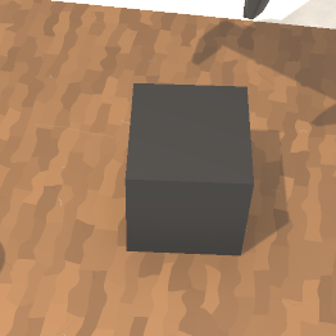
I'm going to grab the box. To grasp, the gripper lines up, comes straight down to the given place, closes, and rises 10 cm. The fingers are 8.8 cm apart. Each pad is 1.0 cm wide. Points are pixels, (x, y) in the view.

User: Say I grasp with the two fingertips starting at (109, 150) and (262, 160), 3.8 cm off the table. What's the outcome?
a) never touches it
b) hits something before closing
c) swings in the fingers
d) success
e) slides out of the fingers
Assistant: d
